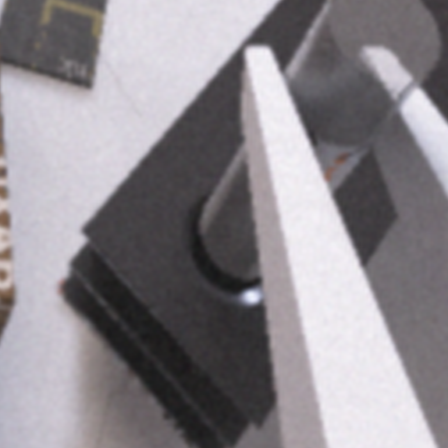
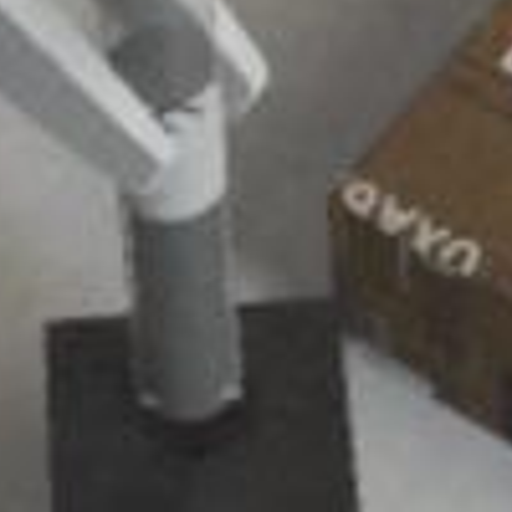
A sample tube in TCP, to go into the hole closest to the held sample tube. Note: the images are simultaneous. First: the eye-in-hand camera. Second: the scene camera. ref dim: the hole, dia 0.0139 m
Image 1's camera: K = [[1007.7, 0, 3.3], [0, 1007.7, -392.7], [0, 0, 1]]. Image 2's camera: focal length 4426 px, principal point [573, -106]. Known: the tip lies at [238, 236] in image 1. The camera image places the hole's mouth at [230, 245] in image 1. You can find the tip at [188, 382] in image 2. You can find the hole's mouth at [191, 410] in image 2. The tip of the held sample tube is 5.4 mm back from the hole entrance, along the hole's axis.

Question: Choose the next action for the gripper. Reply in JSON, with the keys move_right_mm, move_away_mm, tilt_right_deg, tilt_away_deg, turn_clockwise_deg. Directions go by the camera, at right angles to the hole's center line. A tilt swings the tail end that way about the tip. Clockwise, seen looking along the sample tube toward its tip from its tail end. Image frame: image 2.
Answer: {"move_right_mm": 0.1, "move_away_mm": 0.0, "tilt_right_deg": 0, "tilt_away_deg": 0, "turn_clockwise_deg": 0}
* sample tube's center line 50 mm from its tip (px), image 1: [320, 117]
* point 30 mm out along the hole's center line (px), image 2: [177, 253]
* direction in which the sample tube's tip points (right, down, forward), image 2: [-0.01, 0.71, 0.71]
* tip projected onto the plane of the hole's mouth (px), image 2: [191, 410]
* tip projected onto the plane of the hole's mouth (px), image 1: [231, 246]
